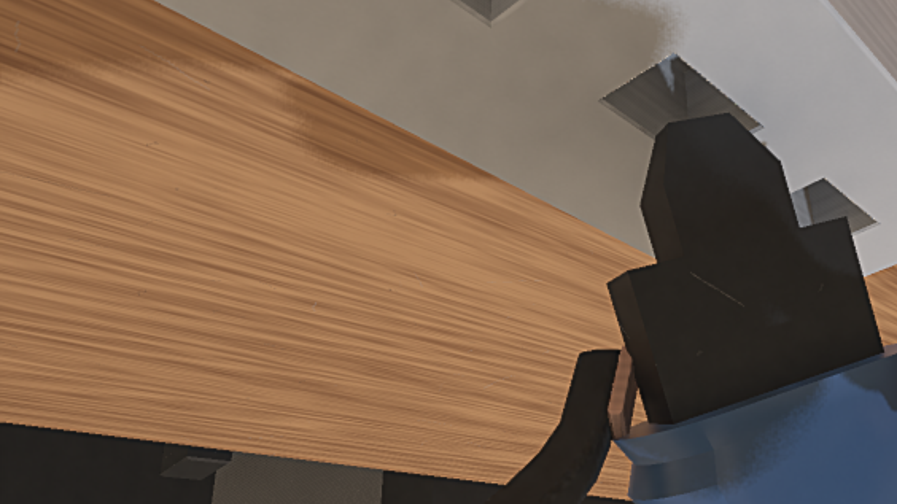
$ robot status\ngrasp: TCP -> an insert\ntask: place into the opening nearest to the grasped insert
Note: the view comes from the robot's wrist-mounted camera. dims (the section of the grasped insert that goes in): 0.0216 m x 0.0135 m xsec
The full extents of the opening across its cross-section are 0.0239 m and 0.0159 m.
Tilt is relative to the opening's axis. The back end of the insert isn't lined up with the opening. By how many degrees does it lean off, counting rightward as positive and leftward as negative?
+11°
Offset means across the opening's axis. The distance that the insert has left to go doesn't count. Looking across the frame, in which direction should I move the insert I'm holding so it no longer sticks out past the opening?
To the left.
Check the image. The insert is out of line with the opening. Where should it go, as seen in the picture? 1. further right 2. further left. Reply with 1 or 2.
2
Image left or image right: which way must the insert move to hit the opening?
Image left
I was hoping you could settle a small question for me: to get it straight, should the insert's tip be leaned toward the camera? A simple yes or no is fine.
No
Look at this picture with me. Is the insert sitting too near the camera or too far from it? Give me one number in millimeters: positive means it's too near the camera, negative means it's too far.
+2.4 mm
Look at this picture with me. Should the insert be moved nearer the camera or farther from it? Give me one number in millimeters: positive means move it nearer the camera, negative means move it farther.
-2.4 mm
